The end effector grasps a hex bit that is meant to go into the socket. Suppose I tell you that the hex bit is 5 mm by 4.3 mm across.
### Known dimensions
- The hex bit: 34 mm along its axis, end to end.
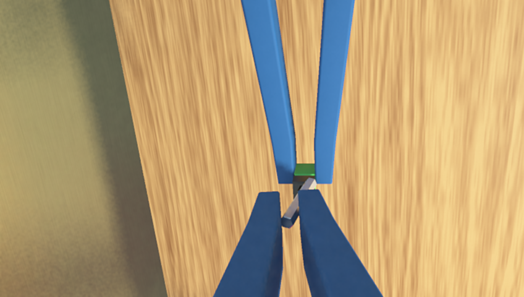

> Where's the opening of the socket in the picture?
x=303, y=190
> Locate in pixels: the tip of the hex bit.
x=311, y=182
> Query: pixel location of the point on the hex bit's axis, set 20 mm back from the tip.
x=298, y=203
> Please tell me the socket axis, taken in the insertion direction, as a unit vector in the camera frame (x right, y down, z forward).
[0.18, -0.30, 0.94]
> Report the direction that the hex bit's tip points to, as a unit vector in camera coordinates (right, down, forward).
[0.37, -0.30, 0.88]
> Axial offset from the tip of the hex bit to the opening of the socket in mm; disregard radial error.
2 mm
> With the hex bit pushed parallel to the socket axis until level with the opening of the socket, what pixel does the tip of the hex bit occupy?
x=311, y=180
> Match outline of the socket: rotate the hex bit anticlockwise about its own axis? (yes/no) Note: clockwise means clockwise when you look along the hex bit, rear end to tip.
Yes
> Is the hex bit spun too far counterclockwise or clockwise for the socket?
Clockwise
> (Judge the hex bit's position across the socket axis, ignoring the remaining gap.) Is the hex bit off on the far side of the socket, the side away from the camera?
No
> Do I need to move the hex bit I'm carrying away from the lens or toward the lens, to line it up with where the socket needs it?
I need to move it away from the lens.
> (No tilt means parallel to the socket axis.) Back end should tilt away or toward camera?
toward
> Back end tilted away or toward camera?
away
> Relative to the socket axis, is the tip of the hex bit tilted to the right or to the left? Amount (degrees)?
11.4 degrees right
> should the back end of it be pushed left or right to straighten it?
right
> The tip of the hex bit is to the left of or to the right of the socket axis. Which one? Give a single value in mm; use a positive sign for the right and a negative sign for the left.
3
